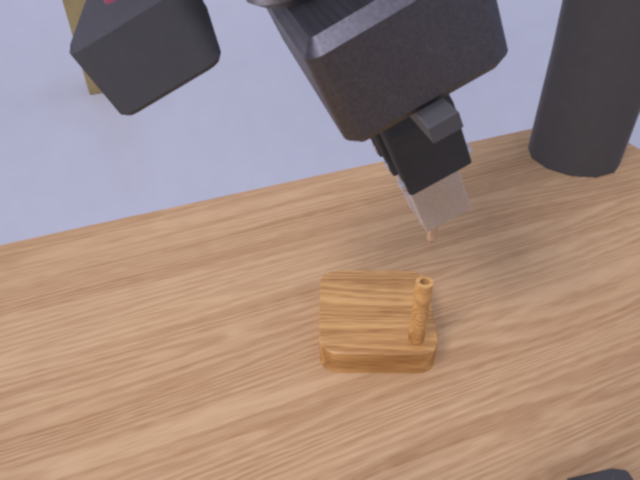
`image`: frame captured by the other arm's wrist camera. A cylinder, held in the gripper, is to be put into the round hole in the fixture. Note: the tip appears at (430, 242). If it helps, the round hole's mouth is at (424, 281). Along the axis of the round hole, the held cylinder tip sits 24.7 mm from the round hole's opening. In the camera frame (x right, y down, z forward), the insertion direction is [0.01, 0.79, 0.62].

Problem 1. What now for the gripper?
It's lined up and straight, so push it straight in.

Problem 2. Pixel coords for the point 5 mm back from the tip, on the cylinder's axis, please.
(431, 234)

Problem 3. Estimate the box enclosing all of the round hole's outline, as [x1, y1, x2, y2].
[419, 278, 429, 285]

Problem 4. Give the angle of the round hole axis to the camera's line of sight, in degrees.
48 deg

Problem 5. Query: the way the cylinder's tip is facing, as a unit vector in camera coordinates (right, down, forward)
[0.01, 0.79, 0.62]
